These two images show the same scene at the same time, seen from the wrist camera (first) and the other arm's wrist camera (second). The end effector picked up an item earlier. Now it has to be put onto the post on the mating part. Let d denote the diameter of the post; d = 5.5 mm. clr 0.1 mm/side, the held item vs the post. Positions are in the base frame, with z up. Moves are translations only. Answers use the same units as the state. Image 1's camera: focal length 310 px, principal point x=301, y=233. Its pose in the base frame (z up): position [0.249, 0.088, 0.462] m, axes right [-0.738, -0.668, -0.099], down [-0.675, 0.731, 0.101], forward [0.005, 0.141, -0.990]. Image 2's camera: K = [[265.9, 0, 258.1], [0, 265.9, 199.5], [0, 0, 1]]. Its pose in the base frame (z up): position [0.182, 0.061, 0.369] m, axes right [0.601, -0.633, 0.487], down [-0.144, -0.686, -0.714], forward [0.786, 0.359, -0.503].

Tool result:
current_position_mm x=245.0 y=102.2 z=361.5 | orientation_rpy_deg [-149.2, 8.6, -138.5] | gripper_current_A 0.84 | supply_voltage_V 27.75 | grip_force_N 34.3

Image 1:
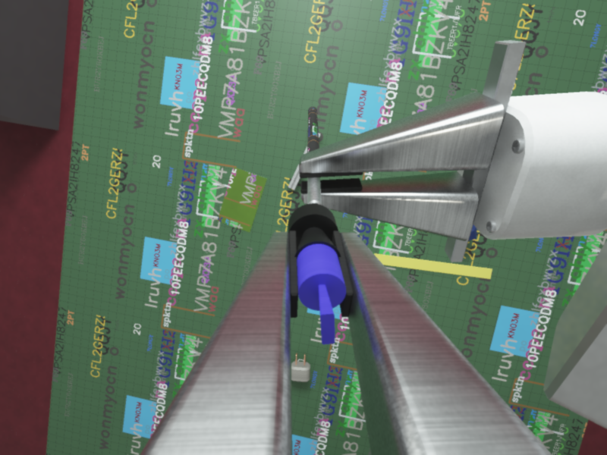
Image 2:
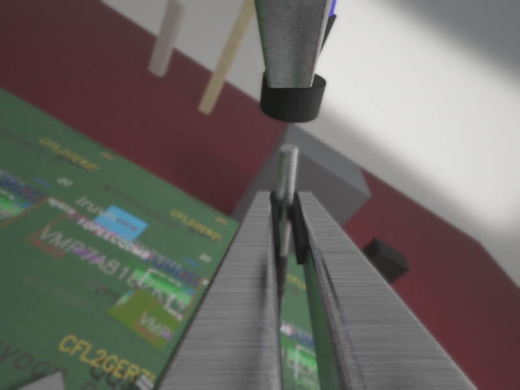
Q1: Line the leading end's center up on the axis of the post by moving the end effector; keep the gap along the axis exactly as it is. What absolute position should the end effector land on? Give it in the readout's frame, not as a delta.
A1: x=244.6 y=101.0 z=361.8
